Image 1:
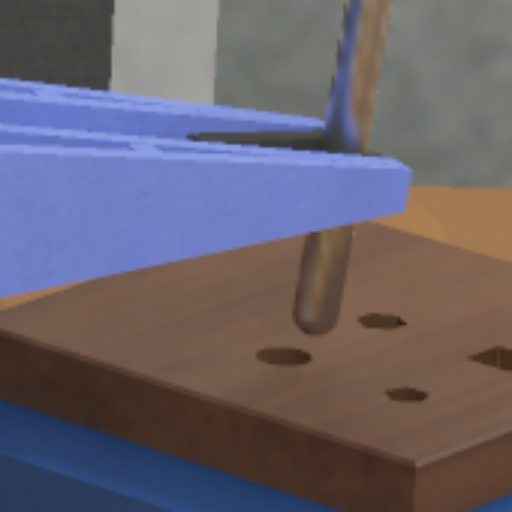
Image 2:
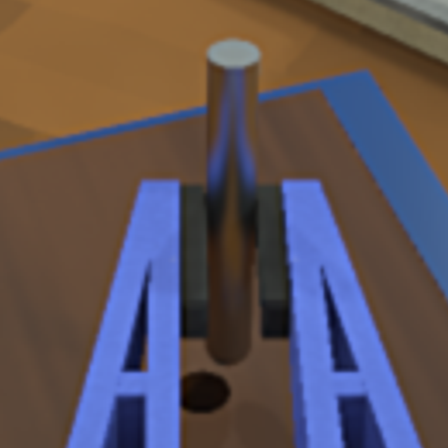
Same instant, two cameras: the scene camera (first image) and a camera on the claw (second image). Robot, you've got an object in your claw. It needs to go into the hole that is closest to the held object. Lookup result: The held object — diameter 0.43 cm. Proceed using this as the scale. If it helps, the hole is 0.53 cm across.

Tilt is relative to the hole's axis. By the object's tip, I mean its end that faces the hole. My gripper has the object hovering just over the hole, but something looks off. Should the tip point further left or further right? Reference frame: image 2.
Further right.
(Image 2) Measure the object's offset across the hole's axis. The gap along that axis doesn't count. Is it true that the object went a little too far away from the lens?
Yes
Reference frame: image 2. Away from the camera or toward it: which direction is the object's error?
Away from the camera.
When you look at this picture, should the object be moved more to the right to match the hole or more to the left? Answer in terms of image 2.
left
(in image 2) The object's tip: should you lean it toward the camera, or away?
away
